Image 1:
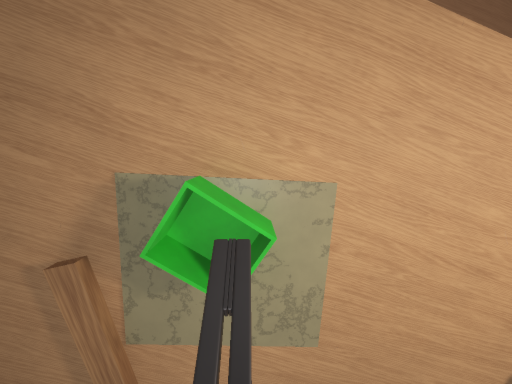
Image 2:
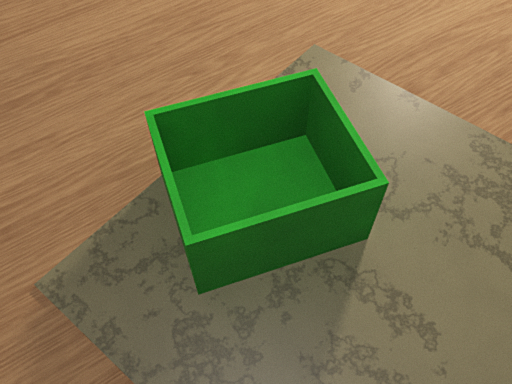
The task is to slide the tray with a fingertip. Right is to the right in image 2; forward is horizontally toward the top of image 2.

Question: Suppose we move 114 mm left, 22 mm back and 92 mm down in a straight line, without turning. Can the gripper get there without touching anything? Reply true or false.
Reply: true
